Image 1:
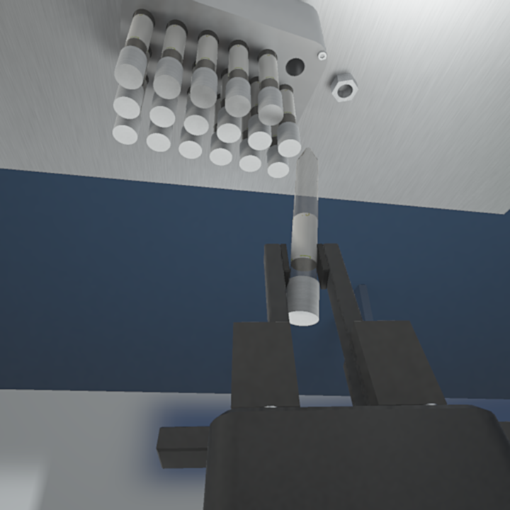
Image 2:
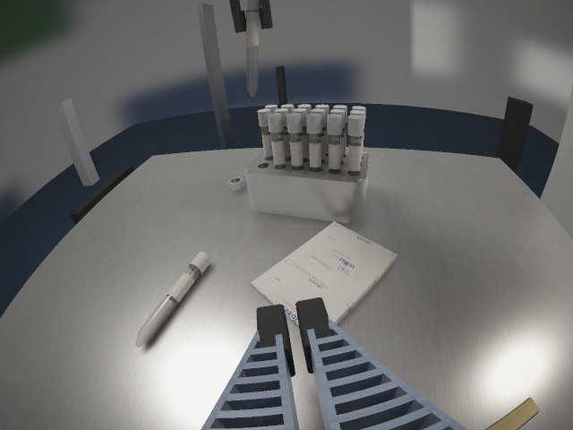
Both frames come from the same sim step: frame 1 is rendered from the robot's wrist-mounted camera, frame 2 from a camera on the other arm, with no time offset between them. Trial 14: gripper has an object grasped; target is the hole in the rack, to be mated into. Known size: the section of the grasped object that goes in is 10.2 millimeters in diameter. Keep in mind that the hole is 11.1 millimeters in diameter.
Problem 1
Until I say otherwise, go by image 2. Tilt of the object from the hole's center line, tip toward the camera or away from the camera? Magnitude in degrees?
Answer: 1° away
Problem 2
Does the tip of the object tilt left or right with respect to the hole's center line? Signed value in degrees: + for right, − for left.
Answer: -7
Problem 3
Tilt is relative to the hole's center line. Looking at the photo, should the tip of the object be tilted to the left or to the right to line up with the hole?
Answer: To the right.
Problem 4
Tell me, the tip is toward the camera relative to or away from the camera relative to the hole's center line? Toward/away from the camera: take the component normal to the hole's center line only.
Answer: away
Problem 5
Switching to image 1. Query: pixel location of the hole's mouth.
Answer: [295, 67]
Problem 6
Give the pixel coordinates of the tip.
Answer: [308, 149]
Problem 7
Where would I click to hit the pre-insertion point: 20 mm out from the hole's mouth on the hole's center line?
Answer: [297, 88]
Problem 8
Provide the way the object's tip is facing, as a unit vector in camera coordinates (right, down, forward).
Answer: [0.10, -0.83, 0.54]
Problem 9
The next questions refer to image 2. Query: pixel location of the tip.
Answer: [252, 96]
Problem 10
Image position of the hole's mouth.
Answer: [263, 165]
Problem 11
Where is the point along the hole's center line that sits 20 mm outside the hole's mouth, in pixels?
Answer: [260, 145]
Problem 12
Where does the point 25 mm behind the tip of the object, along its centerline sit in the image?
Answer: [252, 68]
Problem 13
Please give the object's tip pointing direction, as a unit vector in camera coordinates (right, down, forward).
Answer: [-0.03, 0.81, 0.59]
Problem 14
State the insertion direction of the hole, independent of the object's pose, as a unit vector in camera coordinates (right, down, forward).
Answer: [0.08, 0.80, 0.59]
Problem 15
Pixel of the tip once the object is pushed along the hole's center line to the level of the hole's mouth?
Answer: [262, 164]
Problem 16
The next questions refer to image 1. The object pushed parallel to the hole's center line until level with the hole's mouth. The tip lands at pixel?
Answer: [297, 70]
